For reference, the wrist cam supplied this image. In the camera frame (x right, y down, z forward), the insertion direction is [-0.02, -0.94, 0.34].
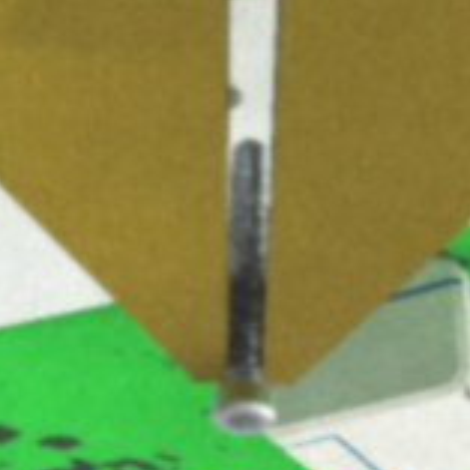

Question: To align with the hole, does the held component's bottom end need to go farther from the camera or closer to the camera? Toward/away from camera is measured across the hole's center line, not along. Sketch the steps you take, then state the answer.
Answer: Leading end at x=249, y=148, hole at x=220, y=97
Gap along the axis ≈ 6.7 mm
Pushed straight in, it lands at x=247, y=78
Its miss has a component of 18.9 px closer to the camera
Scale that way ≈ 7.86 px/mm
Offset = 18.9 / 7.86 = 2.4 mm
Answer: farther

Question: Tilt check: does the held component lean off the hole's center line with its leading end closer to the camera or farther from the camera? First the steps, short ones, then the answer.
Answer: If it were straight, the held component would be seen about 55° from end-on
It's seen about 52° from end-on
Its rear end leans 55 - 52 = 3° closer to the camera, so its leading end points farther from the camera
Answer: farther

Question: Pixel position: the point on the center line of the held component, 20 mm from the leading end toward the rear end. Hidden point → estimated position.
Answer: x=244, y=369

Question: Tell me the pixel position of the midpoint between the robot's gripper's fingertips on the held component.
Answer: x=244, y=344

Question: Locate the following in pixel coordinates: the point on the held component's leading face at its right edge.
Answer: x=268, y=148

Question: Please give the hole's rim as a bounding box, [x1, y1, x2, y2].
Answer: [196, 83, 243, 112]

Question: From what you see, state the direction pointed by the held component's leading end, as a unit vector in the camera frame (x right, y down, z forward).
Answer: [0.02, -0.92, 0.39]
